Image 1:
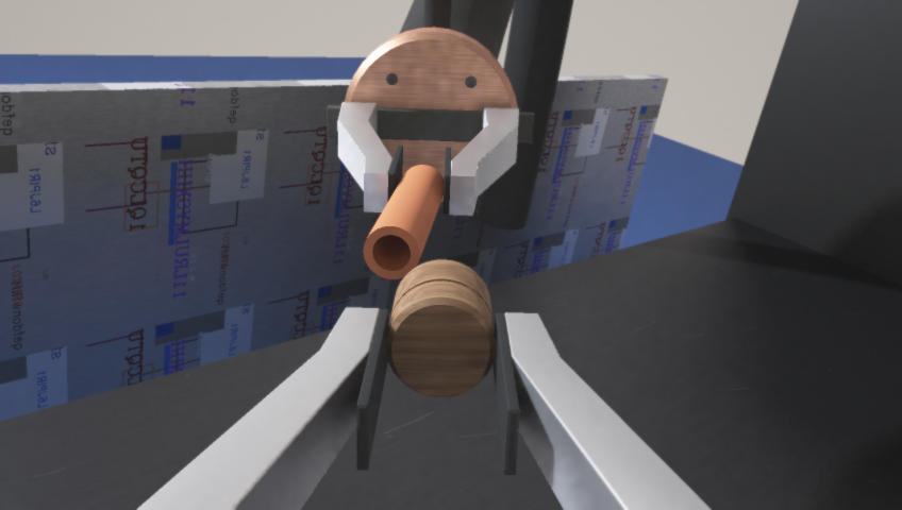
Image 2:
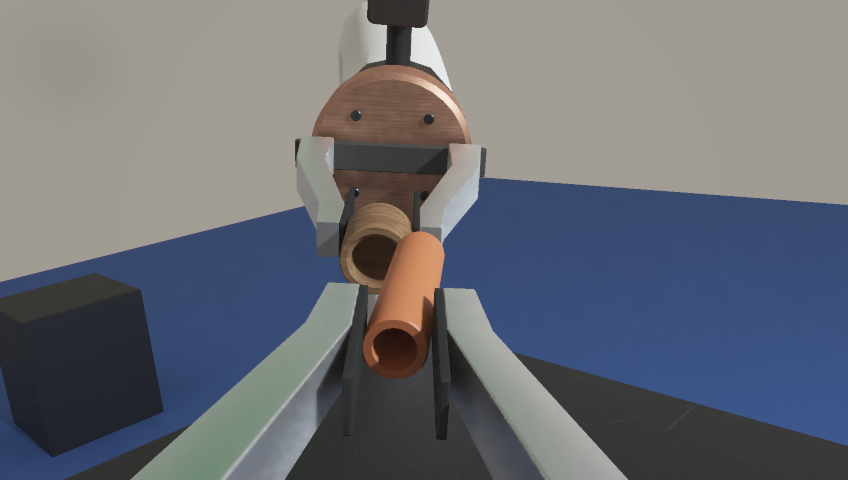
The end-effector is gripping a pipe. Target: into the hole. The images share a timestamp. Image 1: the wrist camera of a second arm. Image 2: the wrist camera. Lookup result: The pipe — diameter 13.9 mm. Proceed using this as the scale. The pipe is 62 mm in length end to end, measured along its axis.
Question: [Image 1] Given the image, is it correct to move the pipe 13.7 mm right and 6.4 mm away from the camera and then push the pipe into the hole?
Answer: No. Tilt the pipe's rear end 5 deg left and 3 deg away from the camera, pivoting on its tip. Then make that move, and guide it straight in.
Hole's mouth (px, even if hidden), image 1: x=442, y=304
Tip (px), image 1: x=391, y=253
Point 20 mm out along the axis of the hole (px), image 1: x=443, y=276
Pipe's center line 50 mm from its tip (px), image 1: x=418, y=196
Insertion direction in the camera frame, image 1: [0.00, 0.31, -0.95]
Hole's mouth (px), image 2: x=375, y=261
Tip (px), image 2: x=419, y=255
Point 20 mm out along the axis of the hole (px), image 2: x=372, y=287
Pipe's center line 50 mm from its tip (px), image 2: x=400, y=325
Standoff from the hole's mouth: 13.5 mm
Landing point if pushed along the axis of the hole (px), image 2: x=419, y=239
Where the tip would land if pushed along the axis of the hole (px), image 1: x=387, y=270
